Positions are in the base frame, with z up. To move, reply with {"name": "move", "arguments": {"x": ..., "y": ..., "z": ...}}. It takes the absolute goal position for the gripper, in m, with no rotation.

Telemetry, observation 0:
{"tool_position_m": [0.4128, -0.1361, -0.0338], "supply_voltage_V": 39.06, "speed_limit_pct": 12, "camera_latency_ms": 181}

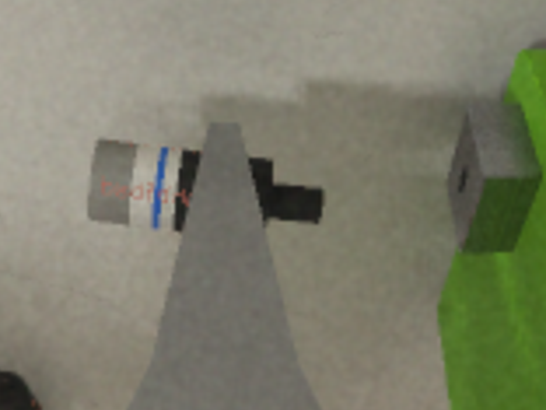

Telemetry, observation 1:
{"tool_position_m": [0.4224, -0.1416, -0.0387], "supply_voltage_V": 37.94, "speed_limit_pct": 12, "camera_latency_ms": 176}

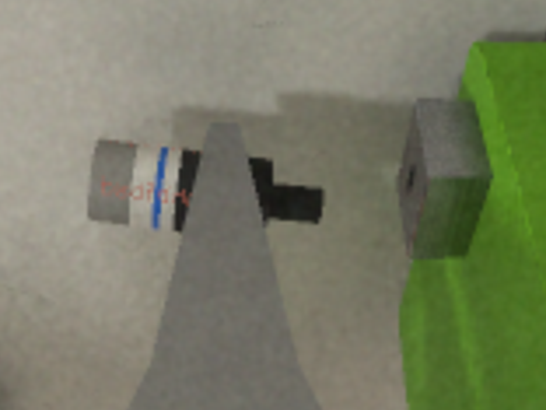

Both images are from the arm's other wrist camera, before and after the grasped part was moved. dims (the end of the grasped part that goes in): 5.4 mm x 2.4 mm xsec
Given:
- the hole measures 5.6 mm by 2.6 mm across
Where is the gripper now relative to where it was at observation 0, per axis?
[0.0096, -0.0055, -0.0049]
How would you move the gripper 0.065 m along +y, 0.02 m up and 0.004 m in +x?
{"name": "move", "arguments": {"x": 0.4264, "y": -0.0766, "z": -0.0187}}
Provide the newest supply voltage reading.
37.94 V
